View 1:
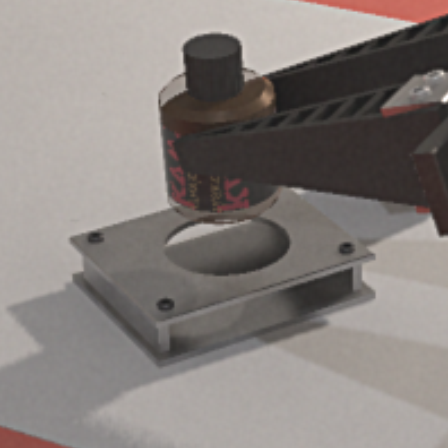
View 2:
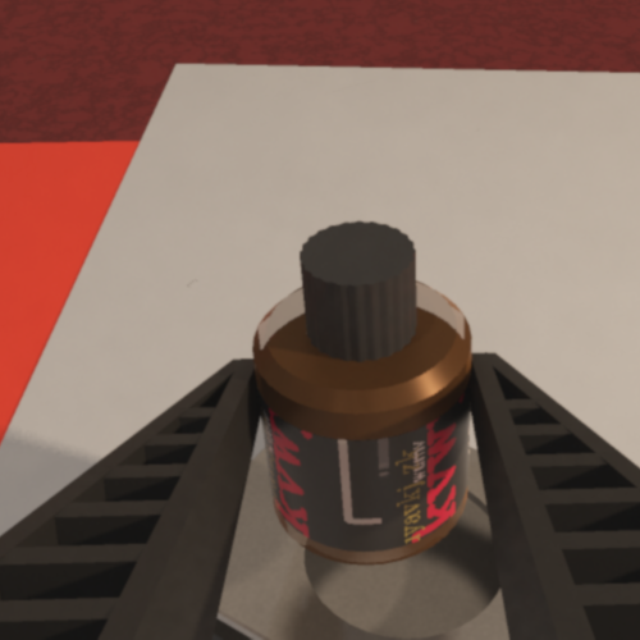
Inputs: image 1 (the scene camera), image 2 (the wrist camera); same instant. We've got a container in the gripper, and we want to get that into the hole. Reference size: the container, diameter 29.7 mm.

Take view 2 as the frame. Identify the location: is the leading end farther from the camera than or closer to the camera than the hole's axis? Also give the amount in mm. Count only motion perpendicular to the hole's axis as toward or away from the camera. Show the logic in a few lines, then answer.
View 2: leading end at (370, 493), hole at (405, 547)
View 1: leading end at (224, 199), hole at (227, 243)
Let g be the gap along the axis, d the offset away from view 2's camera, and s the offset to the right in view 2
s ≈ -5.8 mm
In view 2 it looks 7.6 mm out along the axis: 0.63 g + 0.78 d + 0.02 s = 7.6
In view 1 it looks 0.0 mm across the axis (right is positive): -0.83 d + 0.55 s = 0.0
Solving: g = 17.0 mm, d = -3.8 mm
So: 3.8 mm closer
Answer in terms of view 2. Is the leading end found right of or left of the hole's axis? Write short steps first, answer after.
Leading end at (370, 493), hole at (405, 547)
Gap along the axis ≈ 17.1 mm
Pushed straight in, it lands at (369, 565)
Its miss has a component of 35.2 px left
Scale that way ≈ 6.06 px/mm
Offset = 35.2 / 6.06 = 5.8 mm
So: left
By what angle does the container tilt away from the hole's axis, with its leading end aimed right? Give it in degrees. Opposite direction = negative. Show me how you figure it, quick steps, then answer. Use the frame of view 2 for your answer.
Leading end at (370, 493)
30 mm back along its center line: (362, 341)
If it were straight, that would be at (372, 342)
The difference has a component of 10.4 px left
At about 7.36 px/mm, that's 10.4 / 7.36 = 1.4 mm
Its rear end leans asin(1.4 / 30) = 3° that way, so its leading end points right
So: 3
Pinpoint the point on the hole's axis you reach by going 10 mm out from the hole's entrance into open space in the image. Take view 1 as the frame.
(225, 210)
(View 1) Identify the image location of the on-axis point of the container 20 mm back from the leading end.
(219, 131)
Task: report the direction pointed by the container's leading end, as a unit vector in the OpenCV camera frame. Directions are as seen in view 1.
[0.05, 0.88, 0.48]
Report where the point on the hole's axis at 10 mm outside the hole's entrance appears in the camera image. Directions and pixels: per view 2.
(407, 506)
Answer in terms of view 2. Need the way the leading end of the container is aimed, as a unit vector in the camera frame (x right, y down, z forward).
[0.02, 0.83, 0.56]
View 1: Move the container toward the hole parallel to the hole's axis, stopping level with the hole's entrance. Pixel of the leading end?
(227, 256)
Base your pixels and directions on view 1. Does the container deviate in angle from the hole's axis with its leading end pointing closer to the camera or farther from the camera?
farther
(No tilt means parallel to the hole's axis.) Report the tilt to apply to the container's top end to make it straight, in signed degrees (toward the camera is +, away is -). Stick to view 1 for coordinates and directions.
-2°
